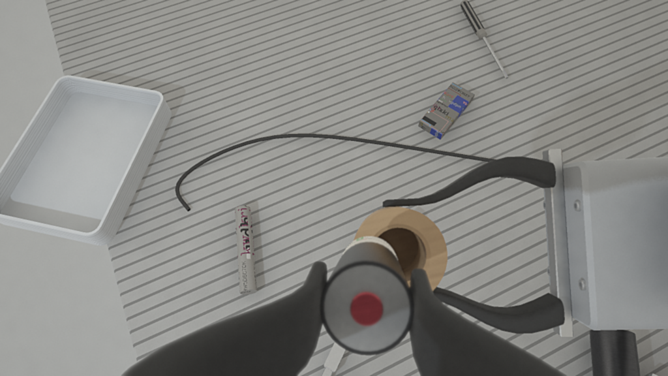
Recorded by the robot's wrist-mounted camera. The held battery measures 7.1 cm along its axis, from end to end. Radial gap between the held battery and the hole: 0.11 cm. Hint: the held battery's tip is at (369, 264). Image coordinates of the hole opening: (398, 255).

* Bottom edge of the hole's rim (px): (399, 283)
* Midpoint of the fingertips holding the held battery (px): (367, 292)
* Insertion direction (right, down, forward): [0.09, 0.03, 1.00]
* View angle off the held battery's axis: 8 degrees
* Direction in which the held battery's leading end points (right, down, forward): [0.09, 0.03, 1.00]
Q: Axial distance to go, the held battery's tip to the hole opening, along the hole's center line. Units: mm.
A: Unclear from nearly end-on: about 9 to 30 mm. A side view would help.
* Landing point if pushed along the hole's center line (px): (369, 257)
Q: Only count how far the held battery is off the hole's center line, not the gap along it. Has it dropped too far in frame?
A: Yes
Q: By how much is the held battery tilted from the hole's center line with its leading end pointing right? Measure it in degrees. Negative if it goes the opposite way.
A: 0
